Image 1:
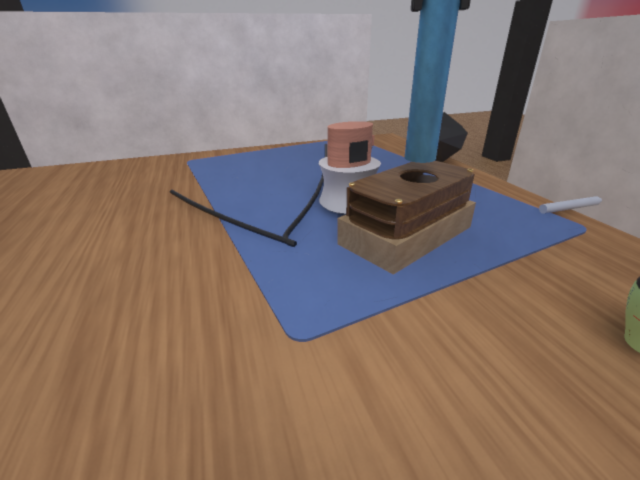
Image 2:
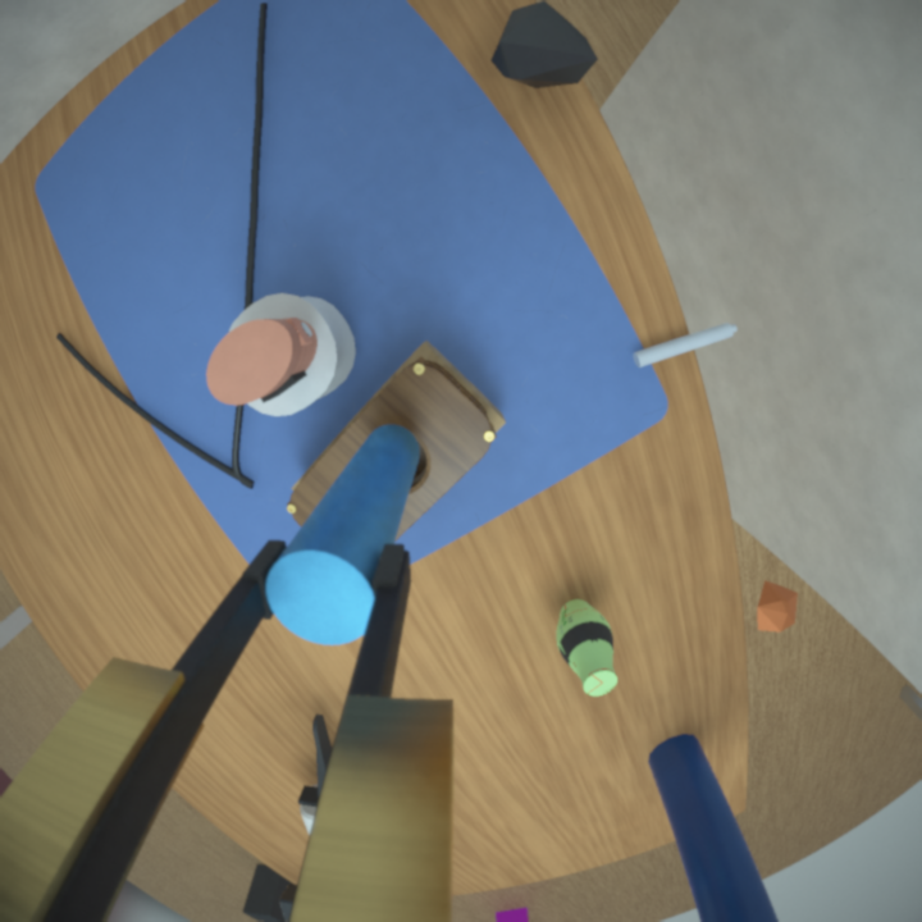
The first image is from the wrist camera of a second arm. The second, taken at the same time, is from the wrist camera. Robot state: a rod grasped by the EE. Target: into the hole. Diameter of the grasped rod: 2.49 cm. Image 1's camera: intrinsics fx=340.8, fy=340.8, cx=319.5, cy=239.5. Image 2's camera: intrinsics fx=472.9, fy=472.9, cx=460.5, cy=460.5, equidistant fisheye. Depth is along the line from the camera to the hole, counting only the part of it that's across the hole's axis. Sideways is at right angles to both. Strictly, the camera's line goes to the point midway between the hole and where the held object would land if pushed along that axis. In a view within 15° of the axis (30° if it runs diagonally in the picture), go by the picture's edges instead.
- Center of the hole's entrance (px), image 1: [419, 175]
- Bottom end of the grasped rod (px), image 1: [419, 158]
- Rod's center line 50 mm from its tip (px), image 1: [428, 92]
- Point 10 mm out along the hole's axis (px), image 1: [420, 163]
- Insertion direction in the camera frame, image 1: [0.02, 0.87, 0.50]
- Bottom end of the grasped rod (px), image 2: [391, 451]
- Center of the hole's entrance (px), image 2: [395, 462]
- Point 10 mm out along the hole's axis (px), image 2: [392, 469]
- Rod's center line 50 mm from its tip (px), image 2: [371, 491]
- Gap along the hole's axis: 11.8 mm
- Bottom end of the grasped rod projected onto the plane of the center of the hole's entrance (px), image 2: [395, 444]
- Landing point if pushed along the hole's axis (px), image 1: [418, 172]
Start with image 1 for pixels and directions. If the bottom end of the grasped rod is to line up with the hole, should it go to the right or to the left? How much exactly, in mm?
Right, 1.3 mm
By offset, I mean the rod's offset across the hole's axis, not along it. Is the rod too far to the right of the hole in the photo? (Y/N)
N
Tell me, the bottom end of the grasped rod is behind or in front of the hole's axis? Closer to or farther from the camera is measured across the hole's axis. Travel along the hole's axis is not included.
Behind
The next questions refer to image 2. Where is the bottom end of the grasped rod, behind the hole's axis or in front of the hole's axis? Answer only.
In front
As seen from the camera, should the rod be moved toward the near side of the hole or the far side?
far
